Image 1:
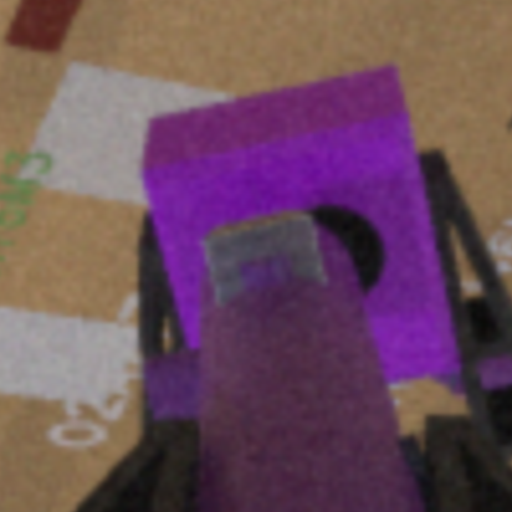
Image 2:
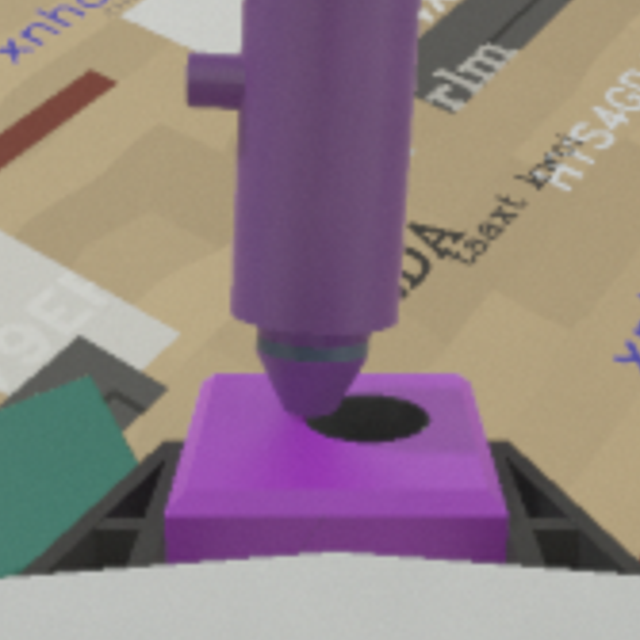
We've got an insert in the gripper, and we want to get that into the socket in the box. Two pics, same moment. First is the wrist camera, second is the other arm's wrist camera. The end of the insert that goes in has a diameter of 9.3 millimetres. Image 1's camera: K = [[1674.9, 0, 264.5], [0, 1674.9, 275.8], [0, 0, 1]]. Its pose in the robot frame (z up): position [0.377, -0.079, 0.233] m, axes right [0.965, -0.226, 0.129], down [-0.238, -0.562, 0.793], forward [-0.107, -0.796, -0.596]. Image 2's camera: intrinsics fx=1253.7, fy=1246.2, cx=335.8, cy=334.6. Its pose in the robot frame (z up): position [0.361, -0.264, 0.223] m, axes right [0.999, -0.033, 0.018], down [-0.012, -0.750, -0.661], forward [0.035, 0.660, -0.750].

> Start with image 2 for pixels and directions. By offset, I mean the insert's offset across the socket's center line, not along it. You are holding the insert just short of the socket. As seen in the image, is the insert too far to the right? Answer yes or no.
No

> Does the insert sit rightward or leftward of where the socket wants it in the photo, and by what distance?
Leftward, 5 mm

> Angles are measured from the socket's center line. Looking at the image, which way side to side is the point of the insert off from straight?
Left

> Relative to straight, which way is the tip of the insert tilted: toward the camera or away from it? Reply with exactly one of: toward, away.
toward

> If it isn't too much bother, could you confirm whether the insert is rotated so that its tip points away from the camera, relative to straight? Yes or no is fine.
No
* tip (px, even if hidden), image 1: x=275, y=264
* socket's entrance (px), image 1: x=328, y=258
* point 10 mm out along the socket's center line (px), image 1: x=332, y=305
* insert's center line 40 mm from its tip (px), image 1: x=298, y=439
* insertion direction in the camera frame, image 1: [0.00, -0.41, 0.91]
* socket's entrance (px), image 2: x=367, y=417
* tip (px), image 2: x=309, y=408
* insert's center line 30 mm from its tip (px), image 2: x=329, y=38
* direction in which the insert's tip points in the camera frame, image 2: [-0.06, 0.97, 0.23]
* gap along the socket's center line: 1 mm
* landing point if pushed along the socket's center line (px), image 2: x=309, y=414
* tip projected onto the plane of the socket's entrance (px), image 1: x=275, y=262

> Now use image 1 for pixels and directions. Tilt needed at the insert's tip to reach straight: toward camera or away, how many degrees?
Toward, 6°
